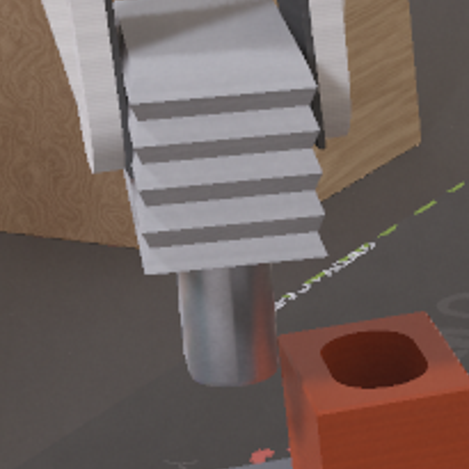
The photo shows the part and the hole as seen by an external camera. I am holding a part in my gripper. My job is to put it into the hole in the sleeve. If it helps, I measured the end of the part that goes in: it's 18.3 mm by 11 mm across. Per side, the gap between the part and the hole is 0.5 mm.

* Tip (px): (231, 360)
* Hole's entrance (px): (373, 358)
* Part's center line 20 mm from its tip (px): (218, 205)
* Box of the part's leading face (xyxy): [186, 335, 276, 386]
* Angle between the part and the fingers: 6°
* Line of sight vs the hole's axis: 68°
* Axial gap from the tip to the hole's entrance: 3 mm
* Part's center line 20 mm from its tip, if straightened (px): (212, 206)
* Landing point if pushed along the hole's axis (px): (233, 380)
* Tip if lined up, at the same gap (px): (371, 338)
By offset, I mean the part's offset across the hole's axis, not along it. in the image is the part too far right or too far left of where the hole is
too far left
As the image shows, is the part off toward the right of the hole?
No
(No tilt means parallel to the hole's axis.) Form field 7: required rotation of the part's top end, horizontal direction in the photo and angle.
Left, 2°
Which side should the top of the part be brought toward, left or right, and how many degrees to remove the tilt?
Left, 2°
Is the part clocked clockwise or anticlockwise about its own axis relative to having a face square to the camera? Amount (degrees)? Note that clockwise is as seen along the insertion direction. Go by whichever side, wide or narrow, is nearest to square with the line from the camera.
4° anticlockwise
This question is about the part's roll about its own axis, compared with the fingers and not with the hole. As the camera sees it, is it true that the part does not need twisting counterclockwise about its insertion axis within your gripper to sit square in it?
No
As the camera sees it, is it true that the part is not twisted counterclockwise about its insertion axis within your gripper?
Yes
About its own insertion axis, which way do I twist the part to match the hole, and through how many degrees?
Counterclockwise, through 3 degrees.
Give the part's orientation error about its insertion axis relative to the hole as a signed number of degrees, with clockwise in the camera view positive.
3°
